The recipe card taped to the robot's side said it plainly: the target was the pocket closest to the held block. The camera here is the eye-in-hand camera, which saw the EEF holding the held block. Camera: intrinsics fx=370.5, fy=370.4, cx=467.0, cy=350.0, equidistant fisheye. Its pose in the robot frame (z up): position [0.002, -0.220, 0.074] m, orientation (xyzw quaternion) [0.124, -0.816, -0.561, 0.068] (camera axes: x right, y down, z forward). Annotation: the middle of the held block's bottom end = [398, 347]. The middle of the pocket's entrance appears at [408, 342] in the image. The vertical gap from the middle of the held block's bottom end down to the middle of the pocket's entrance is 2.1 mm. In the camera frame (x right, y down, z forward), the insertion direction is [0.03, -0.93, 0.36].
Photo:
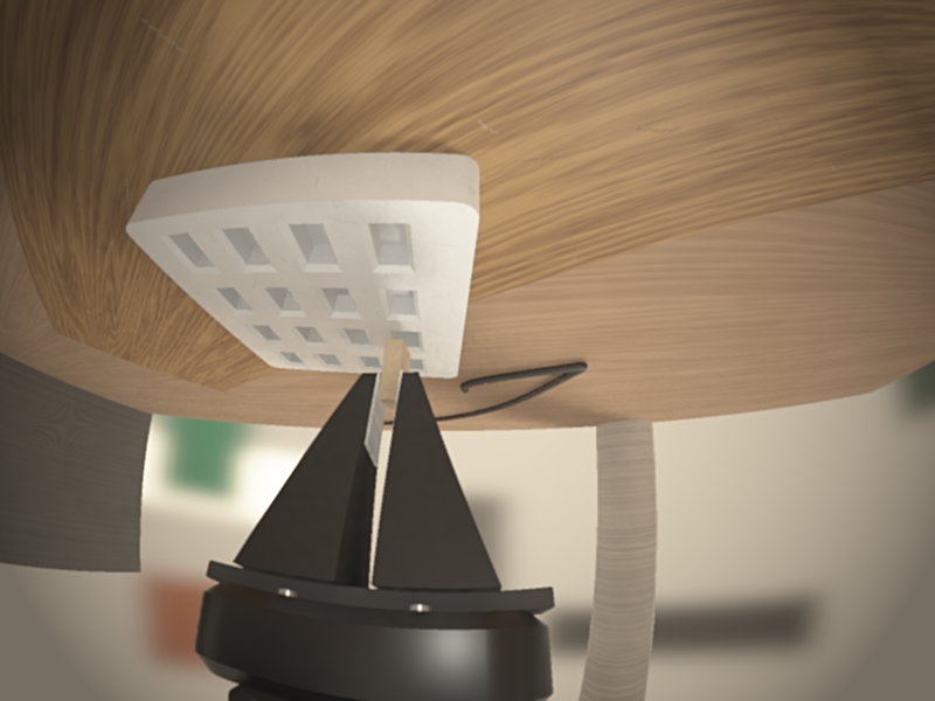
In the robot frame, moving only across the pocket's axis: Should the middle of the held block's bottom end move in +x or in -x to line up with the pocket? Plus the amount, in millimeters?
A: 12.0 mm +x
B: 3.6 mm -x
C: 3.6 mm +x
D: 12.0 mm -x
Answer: B

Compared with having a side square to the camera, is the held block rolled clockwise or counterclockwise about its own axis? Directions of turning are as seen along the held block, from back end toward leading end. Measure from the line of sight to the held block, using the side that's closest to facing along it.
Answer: Counterclockwise

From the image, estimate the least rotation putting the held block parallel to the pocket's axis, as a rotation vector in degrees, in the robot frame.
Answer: [0, 0, 0]

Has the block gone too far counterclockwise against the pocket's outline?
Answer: Yes

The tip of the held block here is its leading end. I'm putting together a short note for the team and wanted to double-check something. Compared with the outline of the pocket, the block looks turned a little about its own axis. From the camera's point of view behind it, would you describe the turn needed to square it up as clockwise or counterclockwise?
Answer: Clockwise

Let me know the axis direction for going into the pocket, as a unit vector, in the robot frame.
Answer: [0.00, 0.00, -1.00]

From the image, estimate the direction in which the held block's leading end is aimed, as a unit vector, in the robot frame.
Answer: [0.00, 0.00, -1.00]

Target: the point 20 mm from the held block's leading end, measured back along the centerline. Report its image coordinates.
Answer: [394, 394]

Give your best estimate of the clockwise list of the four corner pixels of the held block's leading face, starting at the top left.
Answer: [385, 338], [403, 339], [410, 354], [394, 354]

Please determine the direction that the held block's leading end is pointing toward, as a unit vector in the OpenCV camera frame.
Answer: [0.03, -0.93, 0.36]

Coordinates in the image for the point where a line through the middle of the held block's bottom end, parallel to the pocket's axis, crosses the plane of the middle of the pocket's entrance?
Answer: [398, 342]

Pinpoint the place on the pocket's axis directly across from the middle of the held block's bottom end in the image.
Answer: [407, 346]
